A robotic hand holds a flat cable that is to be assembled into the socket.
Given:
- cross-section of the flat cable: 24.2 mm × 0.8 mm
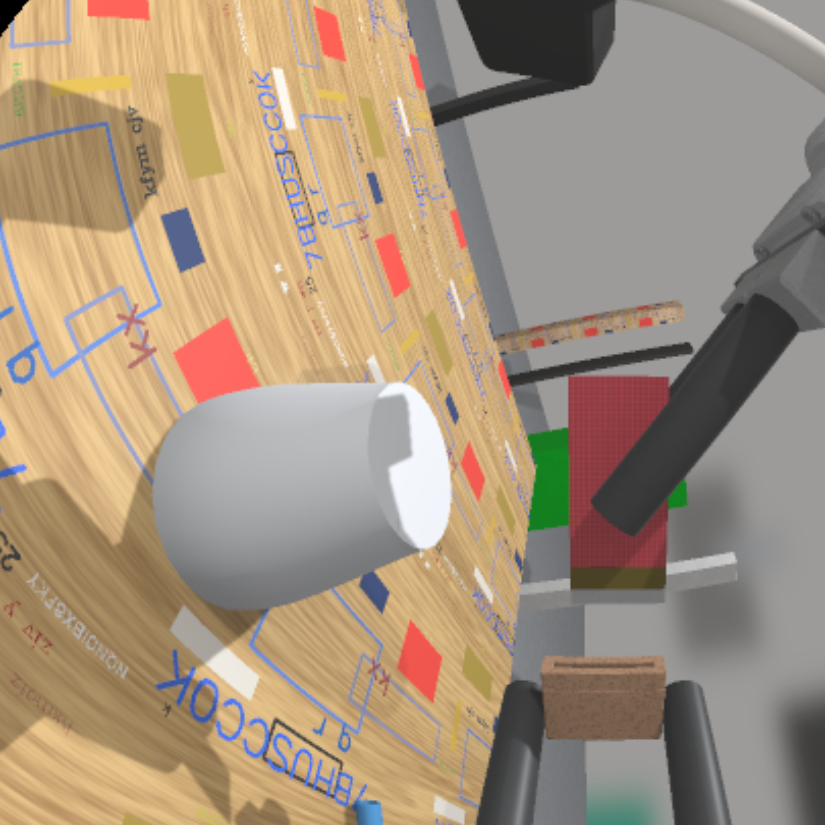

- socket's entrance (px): (603, 665)
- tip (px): (618, 603)
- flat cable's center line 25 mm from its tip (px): (618, 509)
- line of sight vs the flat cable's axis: 67°
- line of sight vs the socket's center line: 56°

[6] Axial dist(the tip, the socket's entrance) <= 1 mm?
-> no
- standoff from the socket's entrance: 0.0145 m
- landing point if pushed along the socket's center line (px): (617, 650)

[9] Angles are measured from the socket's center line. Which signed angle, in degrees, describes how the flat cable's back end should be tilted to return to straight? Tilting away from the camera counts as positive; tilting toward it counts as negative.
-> -3°

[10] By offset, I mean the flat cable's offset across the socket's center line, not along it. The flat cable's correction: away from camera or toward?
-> Toward the camera.

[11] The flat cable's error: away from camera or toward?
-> Away from the camera.

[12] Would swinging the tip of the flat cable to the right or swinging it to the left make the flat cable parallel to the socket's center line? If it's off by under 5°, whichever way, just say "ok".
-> ok

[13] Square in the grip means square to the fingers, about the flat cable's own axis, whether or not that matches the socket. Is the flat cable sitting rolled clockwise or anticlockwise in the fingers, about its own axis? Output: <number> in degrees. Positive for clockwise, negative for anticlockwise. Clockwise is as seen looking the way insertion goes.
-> 0
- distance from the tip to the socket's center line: 0.0082 m
